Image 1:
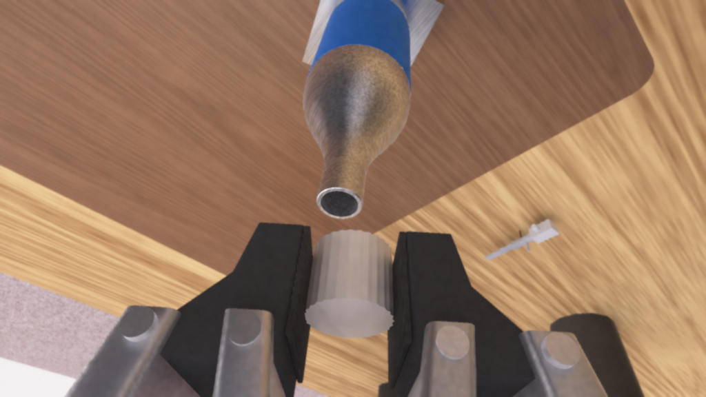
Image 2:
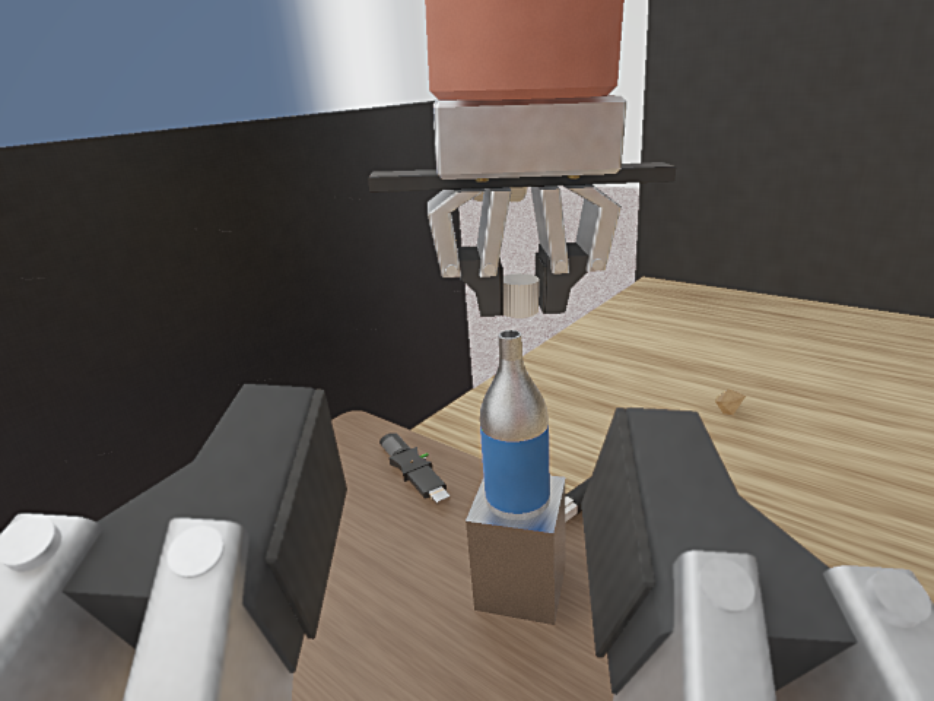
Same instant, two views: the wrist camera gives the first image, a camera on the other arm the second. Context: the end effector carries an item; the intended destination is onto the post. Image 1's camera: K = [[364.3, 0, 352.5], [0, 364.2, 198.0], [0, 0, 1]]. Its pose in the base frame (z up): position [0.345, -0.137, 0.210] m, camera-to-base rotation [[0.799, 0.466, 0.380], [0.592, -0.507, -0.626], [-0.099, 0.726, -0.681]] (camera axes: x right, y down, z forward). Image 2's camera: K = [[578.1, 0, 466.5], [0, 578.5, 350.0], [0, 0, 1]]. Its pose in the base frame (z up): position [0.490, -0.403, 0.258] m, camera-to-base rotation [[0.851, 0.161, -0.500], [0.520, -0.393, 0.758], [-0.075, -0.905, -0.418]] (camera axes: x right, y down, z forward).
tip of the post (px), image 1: (339, 204)
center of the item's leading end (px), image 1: (352, 253)
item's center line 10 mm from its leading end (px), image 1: (350, 296)
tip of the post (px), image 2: (509, 334)
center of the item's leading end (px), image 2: (519, 311)
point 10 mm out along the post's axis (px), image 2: (508, 313)
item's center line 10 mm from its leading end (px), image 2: (519, 289)
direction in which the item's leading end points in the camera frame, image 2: [0.03, 0.91, 0.42]
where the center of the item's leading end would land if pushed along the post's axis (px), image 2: (520, 335)
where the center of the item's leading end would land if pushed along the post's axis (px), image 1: (357, 213)

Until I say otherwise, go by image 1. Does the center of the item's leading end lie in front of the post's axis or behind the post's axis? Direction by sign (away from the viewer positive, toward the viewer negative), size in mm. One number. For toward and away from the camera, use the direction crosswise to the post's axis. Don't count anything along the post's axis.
2.1

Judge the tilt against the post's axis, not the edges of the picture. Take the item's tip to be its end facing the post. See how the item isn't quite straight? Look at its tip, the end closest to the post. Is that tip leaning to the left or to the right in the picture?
Left

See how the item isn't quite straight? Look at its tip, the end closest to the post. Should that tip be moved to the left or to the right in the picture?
Right
